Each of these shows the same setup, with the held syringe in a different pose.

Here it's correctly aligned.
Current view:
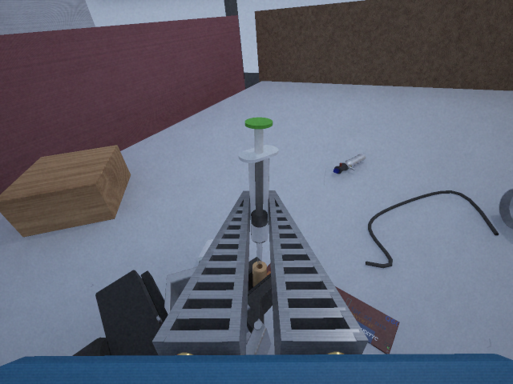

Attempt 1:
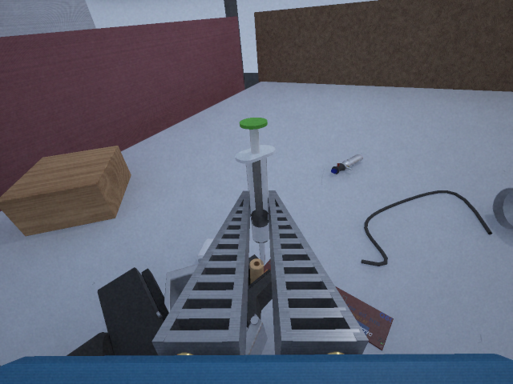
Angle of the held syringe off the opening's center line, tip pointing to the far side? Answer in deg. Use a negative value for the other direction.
0
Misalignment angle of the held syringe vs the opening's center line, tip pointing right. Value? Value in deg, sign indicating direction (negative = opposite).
3
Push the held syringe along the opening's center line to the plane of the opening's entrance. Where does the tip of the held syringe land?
(263, 268)
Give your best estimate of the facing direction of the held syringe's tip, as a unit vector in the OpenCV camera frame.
[0.06, 0.84, 0.54]

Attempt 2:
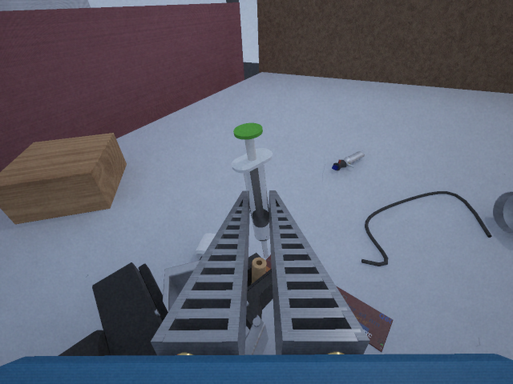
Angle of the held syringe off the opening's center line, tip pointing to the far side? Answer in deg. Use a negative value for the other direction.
6
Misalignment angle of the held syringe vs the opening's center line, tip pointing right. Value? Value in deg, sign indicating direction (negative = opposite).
7
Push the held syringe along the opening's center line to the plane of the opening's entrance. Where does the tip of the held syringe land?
(266, 257)
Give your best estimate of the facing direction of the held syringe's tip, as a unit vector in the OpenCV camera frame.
[0.10, 0.76, 0.65]

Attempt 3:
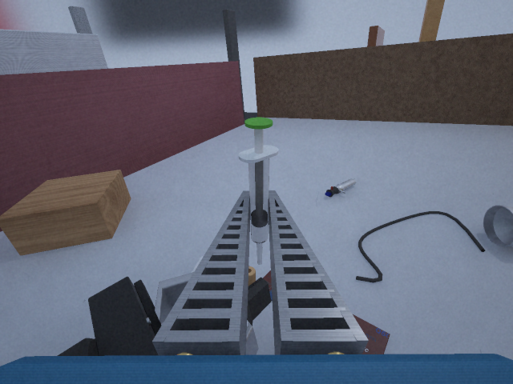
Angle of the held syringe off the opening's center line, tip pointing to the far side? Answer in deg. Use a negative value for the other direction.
8
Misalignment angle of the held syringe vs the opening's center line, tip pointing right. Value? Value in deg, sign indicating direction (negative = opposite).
0
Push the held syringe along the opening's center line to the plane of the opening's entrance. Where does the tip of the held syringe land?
(259, 275)
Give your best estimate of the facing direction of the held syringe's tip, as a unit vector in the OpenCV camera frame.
[0.01, 0.84, 0.54]

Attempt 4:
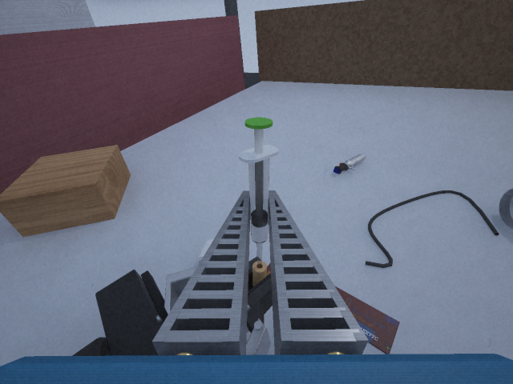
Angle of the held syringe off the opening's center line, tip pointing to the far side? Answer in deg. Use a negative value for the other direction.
0
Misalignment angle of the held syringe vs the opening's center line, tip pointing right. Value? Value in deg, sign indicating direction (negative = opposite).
0
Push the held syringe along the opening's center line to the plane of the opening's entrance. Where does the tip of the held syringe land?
(259, 266)
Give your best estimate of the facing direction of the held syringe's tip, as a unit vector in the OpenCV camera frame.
[0.01, 0.84, 0.54]

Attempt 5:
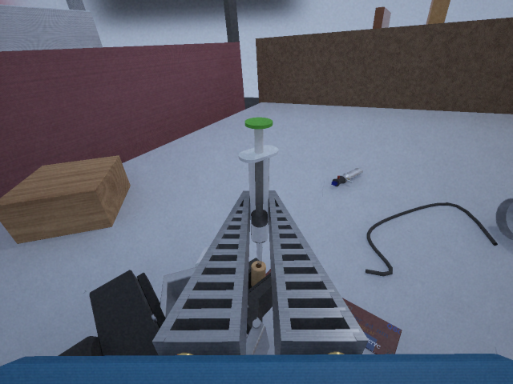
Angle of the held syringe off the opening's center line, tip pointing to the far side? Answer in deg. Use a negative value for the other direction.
5
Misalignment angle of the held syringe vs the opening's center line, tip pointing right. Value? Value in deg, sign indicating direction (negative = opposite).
1
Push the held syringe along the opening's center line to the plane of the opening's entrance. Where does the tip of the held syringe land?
(259, 264)
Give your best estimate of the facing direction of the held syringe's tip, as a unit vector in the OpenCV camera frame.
[0.01, 0.84, 0.54]

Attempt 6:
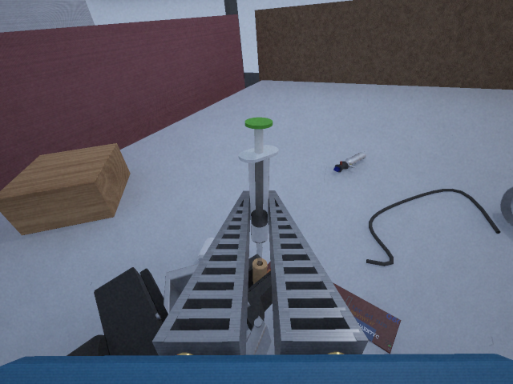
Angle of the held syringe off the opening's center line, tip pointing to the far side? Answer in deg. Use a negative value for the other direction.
0
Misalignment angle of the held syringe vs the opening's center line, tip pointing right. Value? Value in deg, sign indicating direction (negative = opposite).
0
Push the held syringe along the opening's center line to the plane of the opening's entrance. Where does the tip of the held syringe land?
(259, 263)
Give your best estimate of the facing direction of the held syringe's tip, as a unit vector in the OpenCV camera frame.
[0.01, 0.84, 0.54]

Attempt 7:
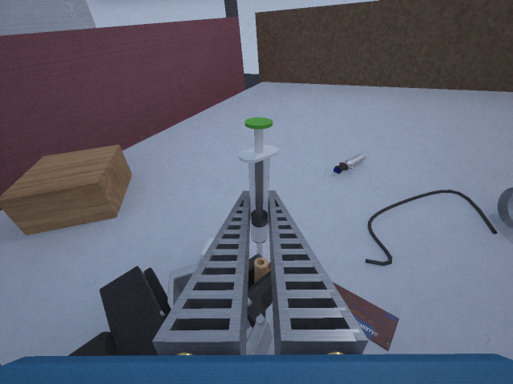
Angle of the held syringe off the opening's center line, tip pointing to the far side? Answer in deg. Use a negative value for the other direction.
0
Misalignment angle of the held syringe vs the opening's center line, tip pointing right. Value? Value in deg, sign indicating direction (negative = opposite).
0
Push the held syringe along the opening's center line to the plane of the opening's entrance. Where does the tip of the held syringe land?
(259, 266)
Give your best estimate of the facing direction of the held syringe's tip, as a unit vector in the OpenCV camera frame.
[0.01, 0.84, 0.54]
